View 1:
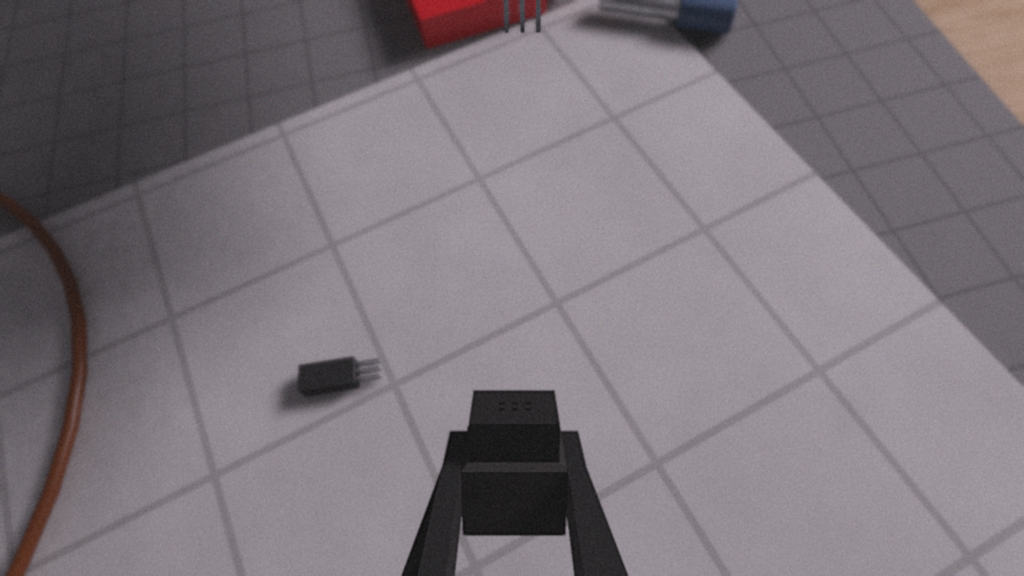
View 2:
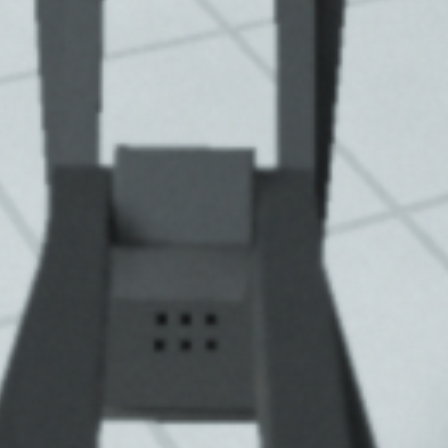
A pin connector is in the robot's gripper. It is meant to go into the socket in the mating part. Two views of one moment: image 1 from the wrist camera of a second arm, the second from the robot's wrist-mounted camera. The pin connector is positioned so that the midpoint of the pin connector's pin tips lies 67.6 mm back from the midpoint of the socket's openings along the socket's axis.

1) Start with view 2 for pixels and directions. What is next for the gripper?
Swing the pin connector's rear end 6.5° toward the bottom of the picture, pivoting on its tip. Move the pin connector 1.3 mm right and 1.2 mm toward the bottom of the picture. Then guide it straight in.
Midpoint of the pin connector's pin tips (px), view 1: (522, 33)
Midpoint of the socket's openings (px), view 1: (514, 405)
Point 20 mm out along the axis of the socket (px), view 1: (514, 308)
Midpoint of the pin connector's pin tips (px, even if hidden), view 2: (174, 273)
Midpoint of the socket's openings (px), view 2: (186, 332)
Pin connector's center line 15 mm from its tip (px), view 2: (180, 229)
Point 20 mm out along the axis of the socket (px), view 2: (187, 322)
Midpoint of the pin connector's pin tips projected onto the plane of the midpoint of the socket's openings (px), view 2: (174, 320)
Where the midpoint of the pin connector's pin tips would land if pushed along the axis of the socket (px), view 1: (520, 408)

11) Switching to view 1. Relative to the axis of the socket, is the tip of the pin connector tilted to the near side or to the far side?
Far side

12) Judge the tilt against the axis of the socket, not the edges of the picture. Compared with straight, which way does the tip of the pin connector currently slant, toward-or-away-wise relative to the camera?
Away from the camera
